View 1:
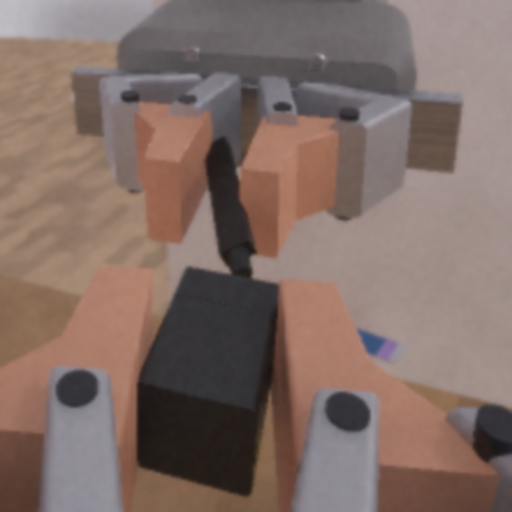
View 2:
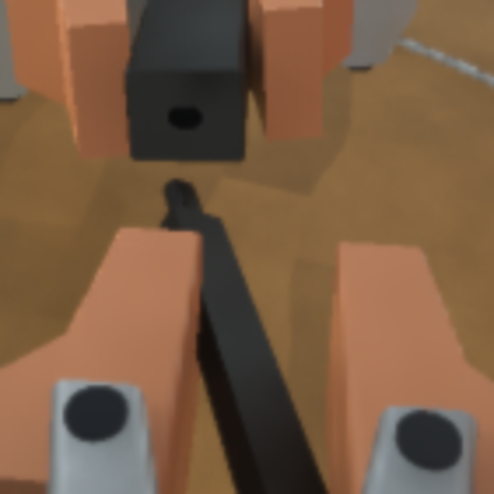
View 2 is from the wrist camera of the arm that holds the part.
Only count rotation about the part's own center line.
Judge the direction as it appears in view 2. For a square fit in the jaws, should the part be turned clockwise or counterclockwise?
counterclockwise
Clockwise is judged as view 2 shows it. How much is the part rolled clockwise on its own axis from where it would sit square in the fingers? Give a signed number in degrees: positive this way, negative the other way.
27
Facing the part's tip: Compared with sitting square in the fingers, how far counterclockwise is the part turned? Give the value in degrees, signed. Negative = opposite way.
27
